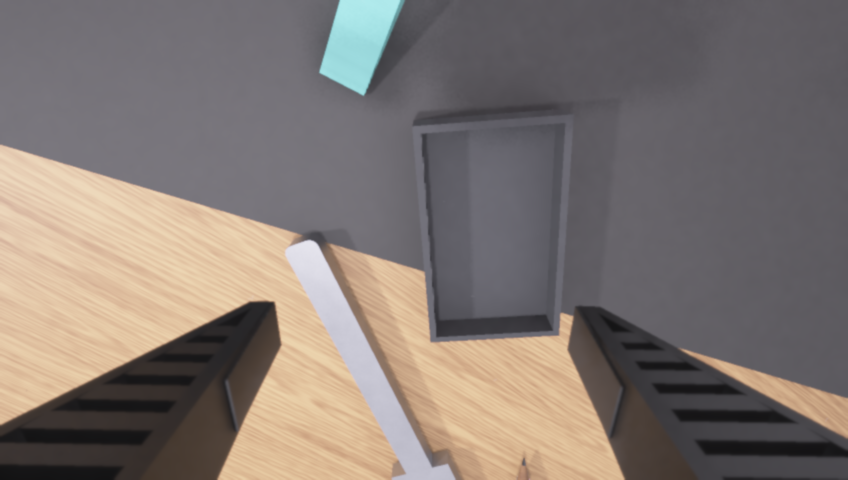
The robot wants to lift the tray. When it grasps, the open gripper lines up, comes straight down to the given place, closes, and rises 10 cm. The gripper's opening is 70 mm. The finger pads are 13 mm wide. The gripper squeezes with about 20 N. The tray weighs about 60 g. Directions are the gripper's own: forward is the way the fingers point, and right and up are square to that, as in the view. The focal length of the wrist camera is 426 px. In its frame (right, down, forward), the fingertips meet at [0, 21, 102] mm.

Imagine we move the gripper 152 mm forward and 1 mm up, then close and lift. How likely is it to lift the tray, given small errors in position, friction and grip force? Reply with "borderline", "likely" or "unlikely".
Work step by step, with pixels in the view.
Open fingertips: [364, 164] and [489, 165]
Their height above the table: 11 mm
Way in: clear.
The fingers overlap it by 10 mm from their tips.
Width at the pads: 4 mm
Once gripped, the pads press on it head-on.
Weight: about 60 g
Center of mass: [490, 232], 61 mm horizontally from the middle of where it's gripped
The pads can hold that.
Answer: likely

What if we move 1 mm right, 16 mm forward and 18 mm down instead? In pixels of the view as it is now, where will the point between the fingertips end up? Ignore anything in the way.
[428, 344]

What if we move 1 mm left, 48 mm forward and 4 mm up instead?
[422, 233]

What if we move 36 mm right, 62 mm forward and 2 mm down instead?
[521, 232]

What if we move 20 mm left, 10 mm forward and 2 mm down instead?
[350, 310]

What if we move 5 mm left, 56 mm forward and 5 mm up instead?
[413, 219]

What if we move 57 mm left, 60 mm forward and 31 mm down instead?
[282, 298]
